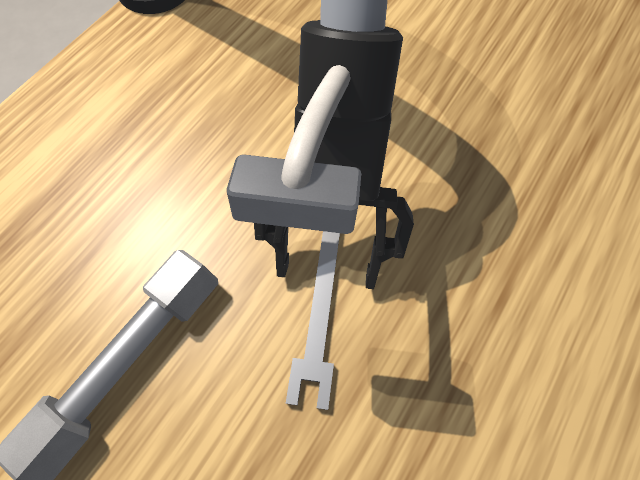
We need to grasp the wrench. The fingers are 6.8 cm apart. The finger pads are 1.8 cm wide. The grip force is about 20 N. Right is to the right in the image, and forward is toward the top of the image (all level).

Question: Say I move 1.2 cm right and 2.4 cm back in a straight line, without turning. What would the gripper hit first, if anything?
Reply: Nothing
